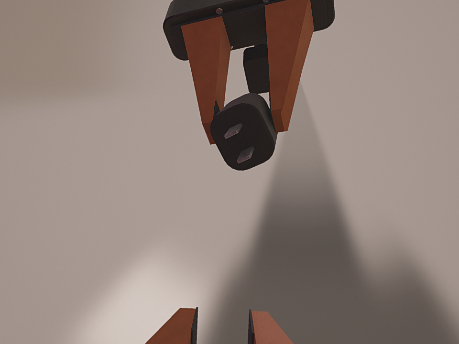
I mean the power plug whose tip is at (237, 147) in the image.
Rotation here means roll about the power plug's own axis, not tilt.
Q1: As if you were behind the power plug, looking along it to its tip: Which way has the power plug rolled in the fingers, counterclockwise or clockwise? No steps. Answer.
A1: Clockwise

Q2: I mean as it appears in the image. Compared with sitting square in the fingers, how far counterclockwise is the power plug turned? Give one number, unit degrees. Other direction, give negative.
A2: +14.7
